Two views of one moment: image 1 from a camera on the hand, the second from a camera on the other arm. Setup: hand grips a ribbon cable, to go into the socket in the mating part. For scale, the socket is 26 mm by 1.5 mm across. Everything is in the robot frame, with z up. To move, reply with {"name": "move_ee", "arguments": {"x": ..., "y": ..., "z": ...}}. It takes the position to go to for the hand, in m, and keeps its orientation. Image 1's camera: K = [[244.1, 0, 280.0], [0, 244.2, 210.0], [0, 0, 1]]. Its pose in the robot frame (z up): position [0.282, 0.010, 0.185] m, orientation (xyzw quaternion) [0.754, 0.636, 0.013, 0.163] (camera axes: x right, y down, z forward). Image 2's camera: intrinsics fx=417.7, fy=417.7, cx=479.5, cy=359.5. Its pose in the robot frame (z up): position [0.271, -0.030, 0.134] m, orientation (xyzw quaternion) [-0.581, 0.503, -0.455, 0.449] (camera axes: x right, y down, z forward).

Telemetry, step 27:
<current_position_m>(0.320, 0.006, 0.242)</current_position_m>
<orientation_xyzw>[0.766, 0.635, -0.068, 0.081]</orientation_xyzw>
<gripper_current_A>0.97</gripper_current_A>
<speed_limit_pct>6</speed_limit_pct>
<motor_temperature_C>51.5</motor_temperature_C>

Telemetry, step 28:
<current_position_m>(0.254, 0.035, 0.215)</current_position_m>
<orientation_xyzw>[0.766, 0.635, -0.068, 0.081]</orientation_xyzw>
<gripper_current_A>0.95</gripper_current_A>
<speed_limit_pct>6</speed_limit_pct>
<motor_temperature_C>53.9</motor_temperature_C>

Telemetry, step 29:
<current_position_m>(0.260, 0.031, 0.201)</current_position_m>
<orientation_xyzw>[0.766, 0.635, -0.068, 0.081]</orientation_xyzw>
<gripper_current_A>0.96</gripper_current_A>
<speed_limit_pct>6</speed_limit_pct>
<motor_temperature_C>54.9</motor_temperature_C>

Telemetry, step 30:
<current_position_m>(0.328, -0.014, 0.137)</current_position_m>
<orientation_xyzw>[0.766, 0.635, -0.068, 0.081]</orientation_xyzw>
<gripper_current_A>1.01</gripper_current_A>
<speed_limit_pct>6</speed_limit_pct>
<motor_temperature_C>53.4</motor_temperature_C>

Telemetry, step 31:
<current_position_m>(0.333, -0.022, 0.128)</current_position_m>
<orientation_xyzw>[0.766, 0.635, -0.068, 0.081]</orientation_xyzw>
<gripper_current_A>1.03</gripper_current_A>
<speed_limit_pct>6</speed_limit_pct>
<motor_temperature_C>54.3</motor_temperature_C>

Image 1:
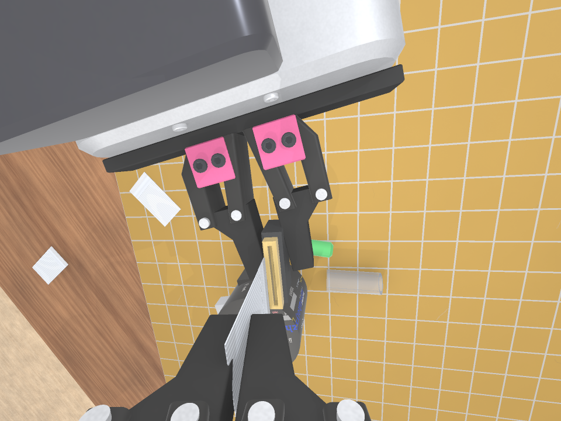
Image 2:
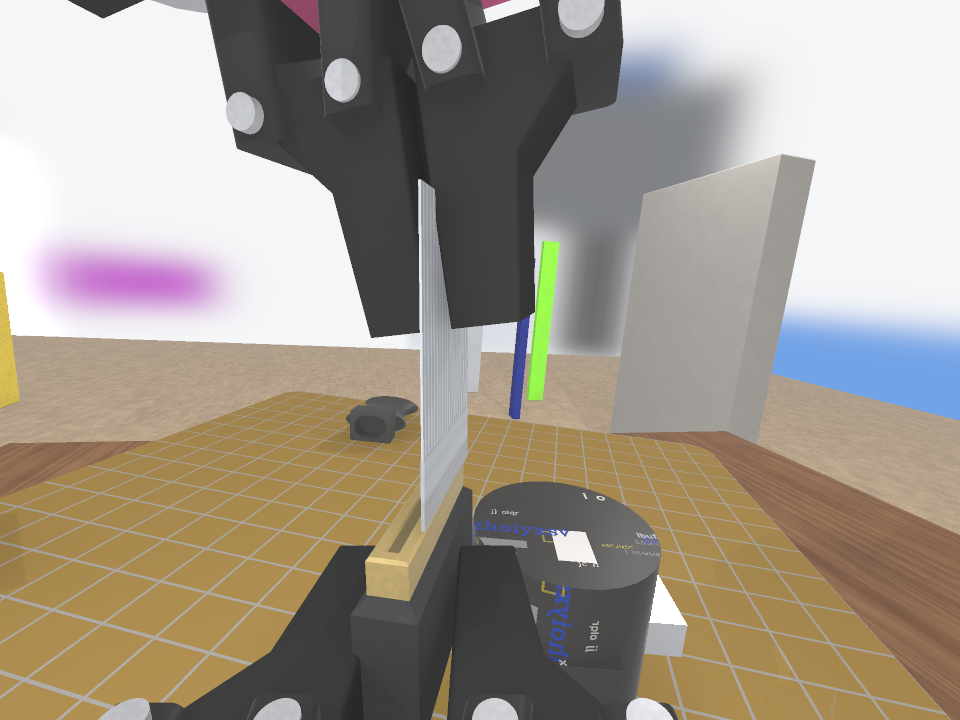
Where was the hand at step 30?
(0.328, -0.014, 0.137)
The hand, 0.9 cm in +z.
{"name": "move_ee", "arguments": {"x": 0.333, "y": -0.022, "z": 0.137}}
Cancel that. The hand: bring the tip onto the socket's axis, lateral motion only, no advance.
{"name": "move_ee", "arguments": {"x": 0.329, "y": -0.019, "z": 0.128}}
